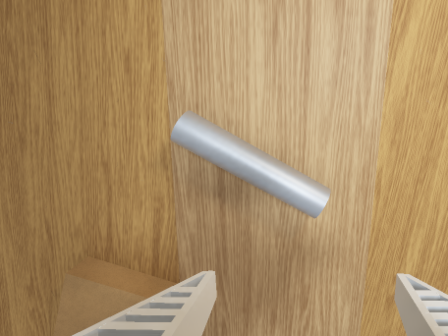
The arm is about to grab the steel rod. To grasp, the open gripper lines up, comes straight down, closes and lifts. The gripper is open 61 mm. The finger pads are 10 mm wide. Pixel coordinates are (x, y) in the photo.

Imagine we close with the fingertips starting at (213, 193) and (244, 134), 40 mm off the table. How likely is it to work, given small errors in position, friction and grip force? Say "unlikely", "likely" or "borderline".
unlikely
